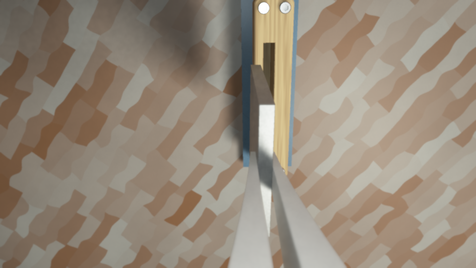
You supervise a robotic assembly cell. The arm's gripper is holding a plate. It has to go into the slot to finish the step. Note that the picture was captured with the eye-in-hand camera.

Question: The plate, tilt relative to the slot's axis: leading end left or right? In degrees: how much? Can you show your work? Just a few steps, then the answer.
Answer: Leading end at [254, 112]
50 mm back along its center line: [260, 146]
If it were straight, that would be at [259, 147]
The difference has a component of 0.9 px right
At about 2.3 px/mm, that's 0.9 / 2.3 = 0.4 mm
Its tail end leans asin(0.4 / 50) = 0° that way
Final answer: 0°

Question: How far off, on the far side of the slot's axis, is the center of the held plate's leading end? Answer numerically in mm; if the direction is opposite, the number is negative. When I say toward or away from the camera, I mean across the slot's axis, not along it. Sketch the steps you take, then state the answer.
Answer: Leading end at [254, 112], slot at [268, 87]
Gap along the axis ≈ 29.4 mm
Pushed straight in, it lands at [252, 98]
Its miss has a component of 7.1 px away from the camera
Scale that way ≈ 1.5 px/mm
Offset = 7.1 / 1.5 = 4.7 mm
Final answer: 4.7

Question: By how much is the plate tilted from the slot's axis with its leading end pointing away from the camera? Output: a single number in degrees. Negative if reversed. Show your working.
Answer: If it were straight, the plate would be seen about 18° from end-on
It's seen about 18° from end-on
Its tail end leans 18 - 18 = 0°
Final answer: 0

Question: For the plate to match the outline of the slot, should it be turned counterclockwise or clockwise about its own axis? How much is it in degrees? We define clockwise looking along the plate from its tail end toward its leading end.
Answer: counterclockwise, 1°

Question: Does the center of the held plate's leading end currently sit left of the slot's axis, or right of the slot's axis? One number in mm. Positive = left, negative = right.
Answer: 11.3

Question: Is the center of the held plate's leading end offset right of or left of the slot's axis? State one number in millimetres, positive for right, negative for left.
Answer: -11.3

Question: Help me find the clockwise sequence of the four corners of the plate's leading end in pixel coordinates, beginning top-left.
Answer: [250, 64], [260, 64], [258, 154], [249, 154]

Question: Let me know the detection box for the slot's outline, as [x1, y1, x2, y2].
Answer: [262, 42, 275, 127]

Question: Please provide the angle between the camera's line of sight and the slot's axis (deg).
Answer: 15°

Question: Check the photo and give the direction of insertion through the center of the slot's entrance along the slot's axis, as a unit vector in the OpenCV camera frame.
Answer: [0.01, -0.37, 0.93]

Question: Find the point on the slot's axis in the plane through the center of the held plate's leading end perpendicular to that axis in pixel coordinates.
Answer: [272, 99]
